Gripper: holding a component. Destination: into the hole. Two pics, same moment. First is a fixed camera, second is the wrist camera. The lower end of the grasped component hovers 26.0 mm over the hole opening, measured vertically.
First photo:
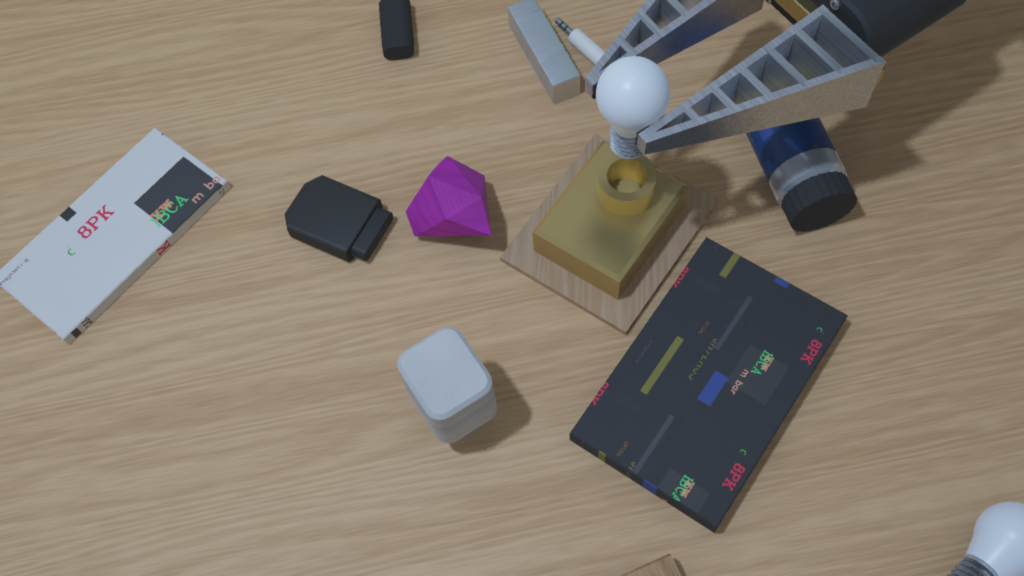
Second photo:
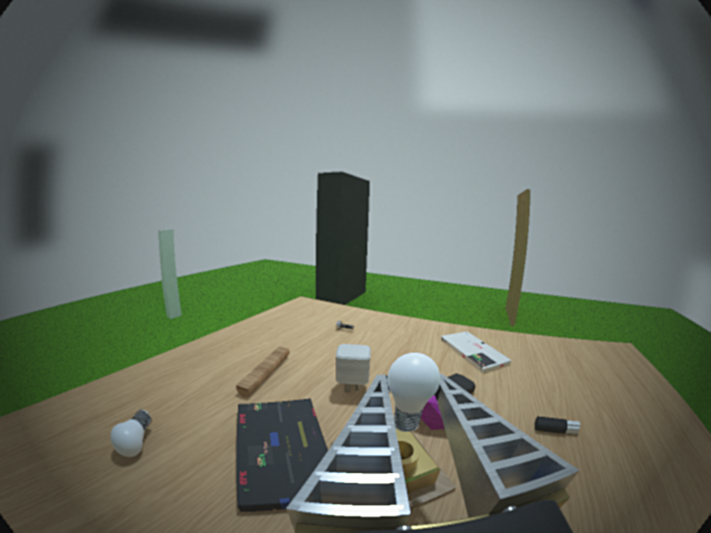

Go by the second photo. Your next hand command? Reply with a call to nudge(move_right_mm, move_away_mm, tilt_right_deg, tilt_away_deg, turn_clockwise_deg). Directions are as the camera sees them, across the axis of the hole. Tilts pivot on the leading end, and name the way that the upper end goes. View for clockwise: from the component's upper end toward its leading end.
nudge(0.1, -0.3, 0, 0, 0)
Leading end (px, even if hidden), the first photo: (628, 143)
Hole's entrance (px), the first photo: (626, 175)
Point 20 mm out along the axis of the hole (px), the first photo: (628, 151)
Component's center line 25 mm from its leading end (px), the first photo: (631, 109)
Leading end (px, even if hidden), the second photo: (405, 423)
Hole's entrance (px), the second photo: (400, 449)
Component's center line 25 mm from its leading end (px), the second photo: (411, 393)
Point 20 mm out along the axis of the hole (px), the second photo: (404, 430)
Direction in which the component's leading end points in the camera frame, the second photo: [-0.03, 0.98, 0.18]
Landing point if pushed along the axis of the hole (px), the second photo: (400, 449)
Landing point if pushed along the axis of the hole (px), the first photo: (626, 175)
